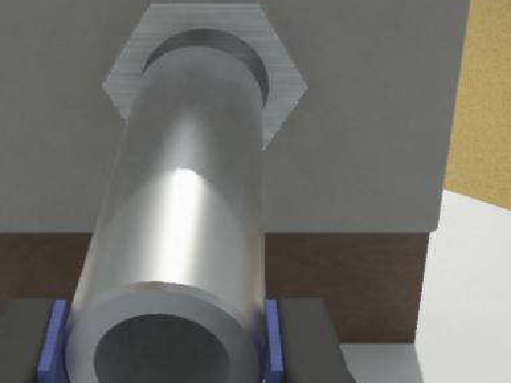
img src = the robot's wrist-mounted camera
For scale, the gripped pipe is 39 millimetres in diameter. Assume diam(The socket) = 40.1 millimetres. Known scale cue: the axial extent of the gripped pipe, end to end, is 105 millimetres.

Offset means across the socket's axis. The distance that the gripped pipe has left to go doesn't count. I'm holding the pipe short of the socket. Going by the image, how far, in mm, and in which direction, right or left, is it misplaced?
1.7 mm, left
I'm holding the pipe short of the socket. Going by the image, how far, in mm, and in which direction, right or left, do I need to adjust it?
1.7 mm, right
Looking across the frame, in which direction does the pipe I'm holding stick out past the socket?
To the left.
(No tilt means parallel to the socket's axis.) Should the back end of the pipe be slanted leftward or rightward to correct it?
It should be slanted rightward.
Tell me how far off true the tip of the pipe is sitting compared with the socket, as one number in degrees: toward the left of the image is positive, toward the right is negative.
-3°
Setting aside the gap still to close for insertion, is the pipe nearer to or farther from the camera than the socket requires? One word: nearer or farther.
farther
